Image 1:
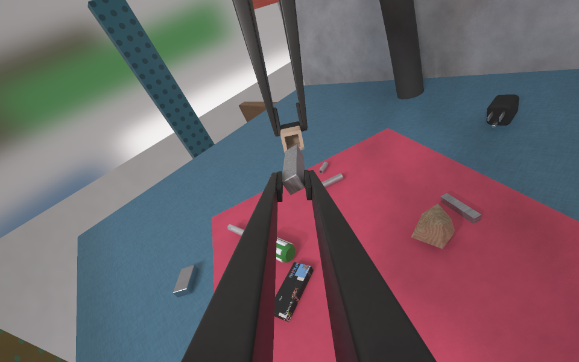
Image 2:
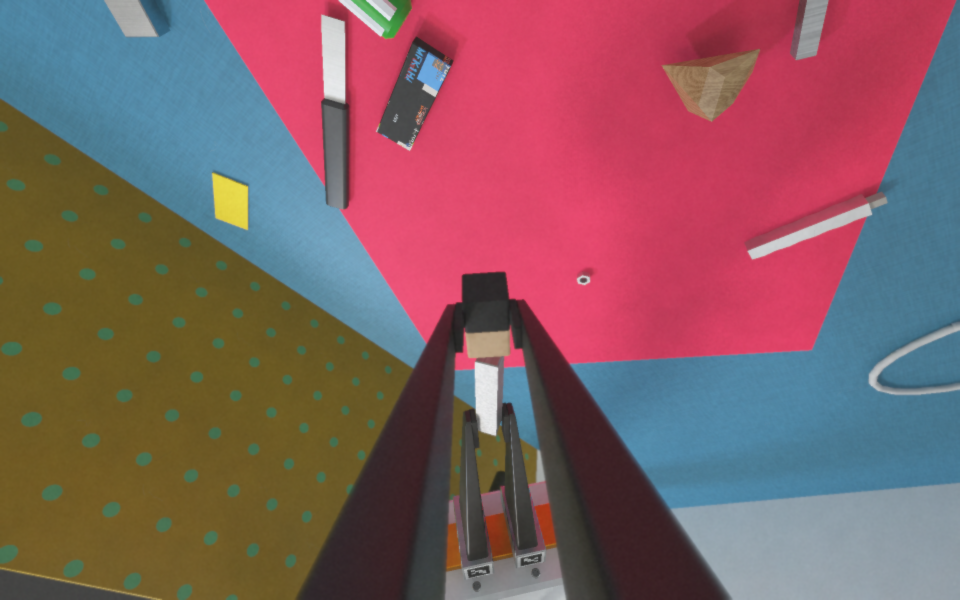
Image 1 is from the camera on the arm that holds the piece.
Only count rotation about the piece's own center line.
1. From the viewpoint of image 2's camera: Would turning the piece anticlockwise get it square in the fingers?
Yes

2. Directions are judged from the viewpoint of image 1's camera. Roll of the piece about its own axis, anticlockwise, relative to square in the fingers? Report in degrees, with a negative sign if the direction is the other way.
+29

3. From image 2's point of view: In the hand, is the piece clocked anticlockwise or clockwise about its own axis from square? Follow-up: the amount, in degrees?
29° clockwise
